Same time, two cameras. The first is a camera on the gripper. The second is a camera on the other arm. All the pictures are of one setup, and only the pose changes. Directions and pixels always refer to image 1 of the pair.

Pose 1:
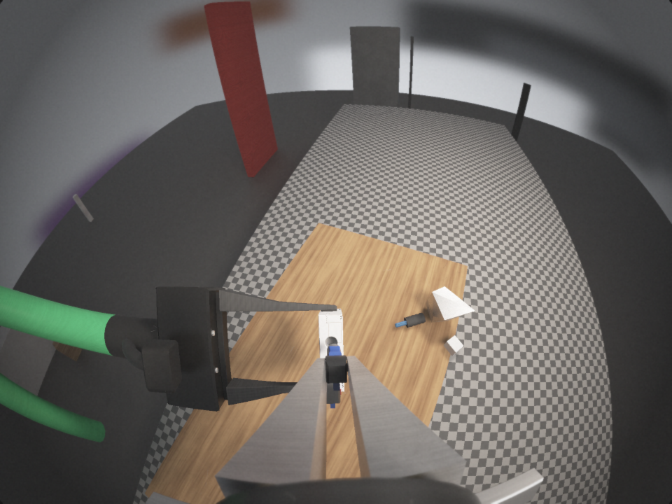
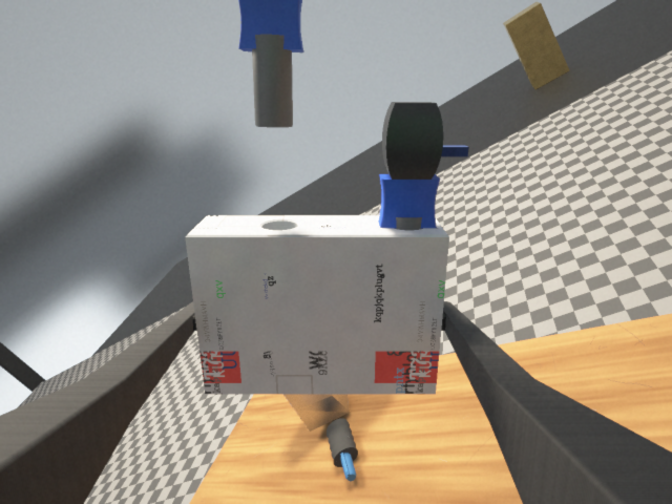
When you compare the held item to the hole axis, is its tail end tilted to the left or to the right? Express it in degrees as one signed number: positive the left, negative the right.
-2

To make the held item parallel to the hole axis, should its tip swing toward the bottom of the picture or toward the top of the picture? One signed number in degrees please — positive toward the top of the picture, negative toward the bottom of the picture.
-1

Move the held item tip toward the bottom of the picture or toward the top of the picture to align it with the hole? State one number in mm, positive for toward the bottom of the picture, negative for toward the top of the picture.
+1

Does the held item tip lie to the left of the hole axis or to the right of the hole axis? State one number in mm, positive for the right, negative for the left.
+2

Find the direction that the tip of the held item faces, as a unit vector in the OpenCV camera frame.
[-0.04, 0.10, 0.99]

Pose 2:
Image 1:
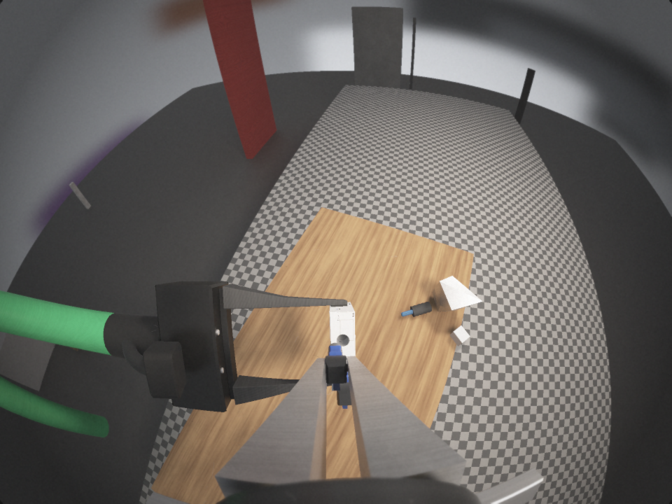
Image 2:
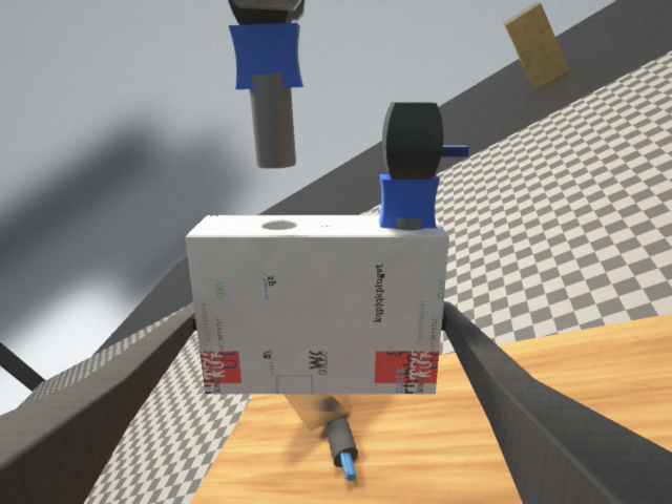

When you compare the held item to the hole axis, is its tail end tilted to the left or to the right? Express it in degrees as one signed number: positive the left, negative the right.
0

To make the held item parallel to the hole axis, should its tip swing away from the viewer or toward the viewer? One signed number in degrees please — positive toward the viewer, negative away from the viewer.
+2

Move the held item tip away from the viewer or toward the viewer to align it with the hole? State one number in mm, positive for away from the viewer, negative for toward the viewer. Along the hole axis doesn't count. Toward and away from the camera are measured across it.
0

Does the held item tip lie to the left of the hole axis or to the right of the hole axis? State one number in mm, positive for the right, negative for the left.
-6

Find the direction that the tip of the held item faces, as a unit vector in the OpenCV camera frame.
[-0.02, 0.08, 1.00]

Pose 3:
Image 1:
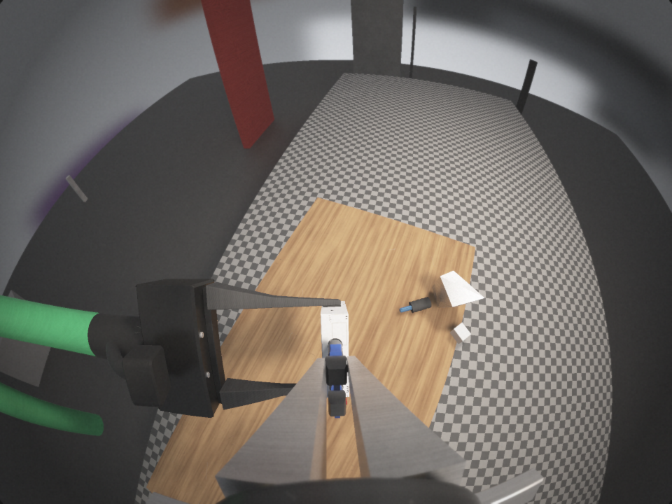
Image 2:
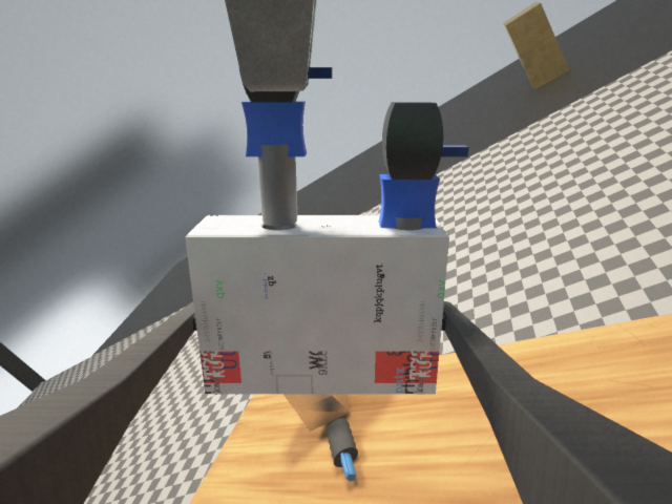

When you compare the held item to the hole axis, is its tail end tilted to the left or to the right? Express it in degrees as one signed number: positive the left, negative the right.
0

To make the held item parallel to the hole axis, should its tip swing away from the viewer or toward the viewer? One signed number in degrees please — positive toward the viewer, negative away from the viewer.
0

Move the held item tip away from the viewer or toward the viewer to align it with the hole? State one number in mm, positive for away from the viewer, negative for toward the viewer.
0

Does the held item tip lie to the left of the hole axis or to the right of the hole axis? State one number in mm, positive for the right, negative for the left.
0

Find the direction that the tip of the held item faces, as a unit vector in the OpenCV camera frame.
[-0.02, 0.01, 1.00]

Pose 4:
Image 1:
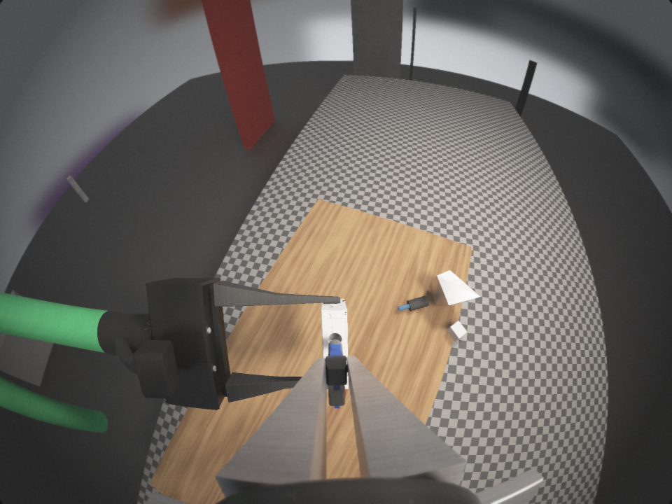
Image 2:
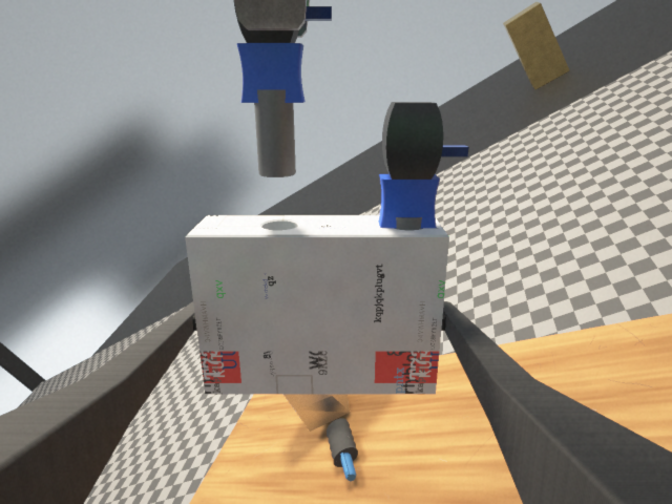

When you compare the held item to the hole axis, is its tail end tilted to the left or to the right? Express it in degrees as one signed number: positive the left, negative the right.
0

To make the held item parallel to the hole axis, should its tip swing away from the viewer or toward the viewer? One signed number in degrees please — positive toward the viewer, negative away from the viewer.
0

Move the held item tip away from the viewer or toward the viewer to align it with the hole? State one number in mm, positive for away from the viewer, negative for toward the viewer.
0

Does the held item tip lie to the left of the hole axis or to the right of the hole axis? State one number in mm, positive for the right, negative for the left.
0

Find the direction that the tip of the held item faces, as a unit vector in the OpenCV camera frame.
[-0.02, 0.01, 1.00]
